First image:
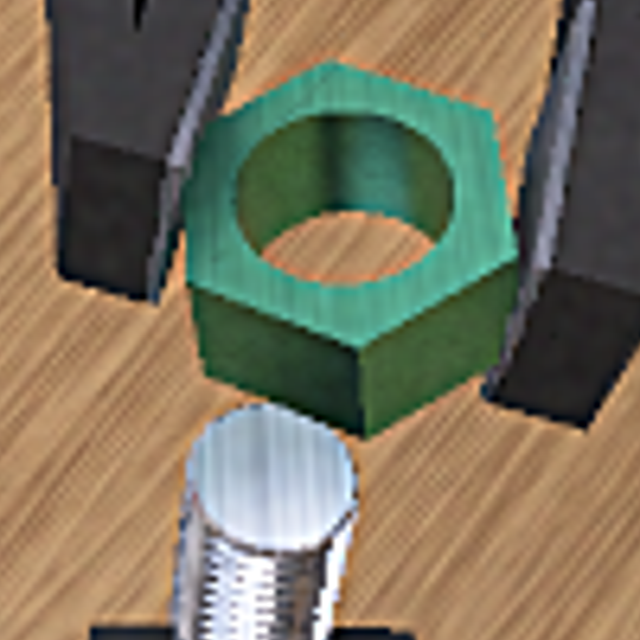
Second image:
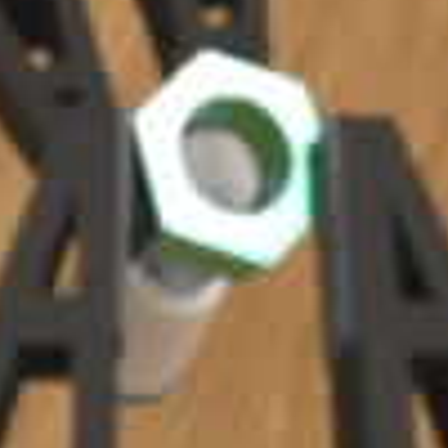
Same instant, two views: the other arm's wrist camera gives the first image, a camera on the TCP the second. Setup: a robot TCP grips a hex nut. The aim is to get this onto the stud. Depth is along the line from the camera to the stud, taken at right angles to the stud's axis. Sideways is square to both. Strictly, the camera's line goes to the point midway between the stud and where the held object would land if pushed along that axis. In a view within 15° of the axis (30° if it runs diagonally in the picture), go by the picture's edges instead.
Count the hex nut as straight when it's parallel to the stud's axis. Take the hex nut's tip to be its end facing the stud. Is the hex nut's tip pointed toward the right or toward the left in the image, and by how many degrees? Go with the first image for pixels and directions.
Toward the right, 9.5°
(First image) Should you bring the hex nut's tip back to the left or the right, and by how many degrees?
The left, 9.5°
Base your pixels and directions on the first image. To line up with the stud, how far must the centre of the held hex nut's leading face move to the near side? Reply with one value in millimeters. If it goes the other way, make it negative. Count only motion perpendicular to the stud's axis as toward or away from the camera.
4
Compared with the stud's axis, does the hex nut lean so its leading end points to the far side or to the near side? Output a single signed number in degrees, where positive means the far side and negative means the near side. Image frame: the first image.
-0.1
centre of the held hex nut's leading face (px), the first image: (350, 294)
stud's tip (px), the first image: (273, 474)
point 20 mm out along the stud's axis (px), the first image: (320, 210)
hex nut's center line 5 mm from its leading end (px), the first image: (345, 222)
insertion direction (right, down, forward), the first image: [-0.01, 0.67, 0.74]
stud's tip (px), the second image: (211, 175)
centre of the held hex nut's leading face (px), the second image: (208, 182)
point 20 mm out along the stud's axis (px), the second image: (248, 87)
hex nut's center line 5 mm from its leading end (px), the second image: (228, 161)
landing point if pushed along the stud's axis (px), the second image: (192, 220)
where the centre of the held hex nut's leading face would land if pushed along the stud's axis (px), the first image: (325, 417)
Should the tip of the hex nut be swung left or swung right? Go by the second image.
It should be swung right.
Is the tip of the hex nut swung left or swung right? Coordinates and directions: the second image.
It's swung left.
